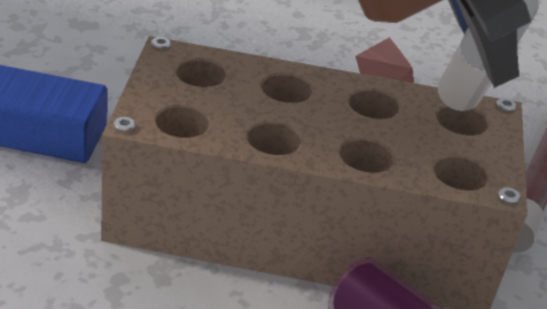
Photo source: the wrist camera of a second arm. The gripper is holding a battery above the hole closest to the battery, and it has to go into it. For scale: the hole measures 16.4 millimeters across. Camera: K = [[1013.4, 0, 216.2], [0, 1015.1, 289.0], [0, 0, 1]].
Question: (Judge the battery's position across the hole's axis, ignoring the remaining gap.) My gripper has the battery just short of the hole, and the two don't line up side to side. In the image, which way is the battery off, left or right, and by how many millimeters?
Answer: Left, 3.4 mm
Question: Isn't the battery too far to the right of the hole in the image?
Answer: No
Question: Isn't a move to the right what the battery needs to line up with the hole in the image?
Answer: Yes
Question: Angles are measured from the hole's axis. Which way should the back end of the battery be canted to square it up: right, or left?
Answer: It should be canted left.
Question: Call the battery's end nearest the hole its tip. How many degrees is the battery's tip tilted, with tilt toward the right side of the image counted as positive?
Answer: -7.8°
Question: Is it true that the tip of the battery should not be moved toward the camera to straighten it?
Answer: No
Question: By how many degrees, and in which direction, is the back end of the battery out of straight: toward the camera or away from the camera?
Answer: 27.5°, toward the camera
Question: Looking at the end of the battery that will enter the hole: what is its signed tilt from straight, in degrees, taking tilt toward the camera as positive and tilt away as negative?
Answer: -27.5°
